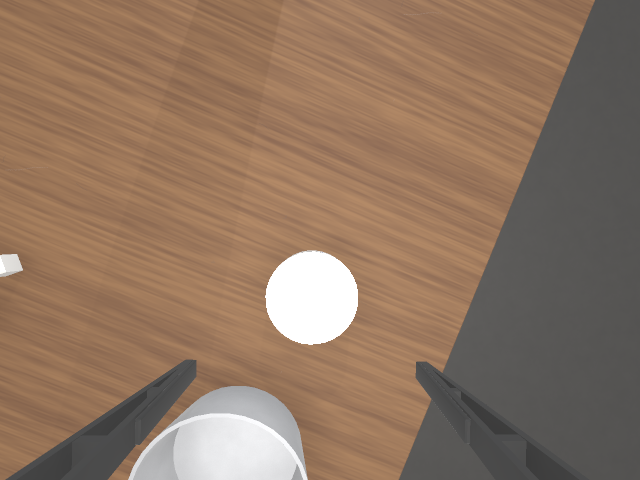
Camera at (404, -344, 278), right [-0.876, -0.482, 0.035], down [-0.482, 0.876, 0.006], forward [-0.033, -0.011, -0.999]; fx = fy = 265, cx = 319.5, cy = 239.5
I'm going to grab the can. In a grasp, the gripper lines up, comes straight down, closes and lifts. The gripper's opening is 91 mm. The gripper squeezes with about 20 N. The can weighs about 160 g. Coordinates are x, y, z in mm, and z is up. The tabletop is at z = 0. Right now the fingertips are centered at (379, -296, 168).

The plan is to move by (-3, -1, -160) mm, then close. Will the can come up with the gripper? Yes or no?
Yes

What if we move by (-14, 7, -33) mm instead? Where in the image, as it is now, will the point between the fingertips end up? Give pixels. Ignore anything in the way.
(325, 362)

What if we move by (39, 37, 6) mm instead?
(173, 414)

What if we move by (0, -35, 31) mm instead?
(362, 317)

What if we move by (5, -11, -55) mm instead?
(310, 306)
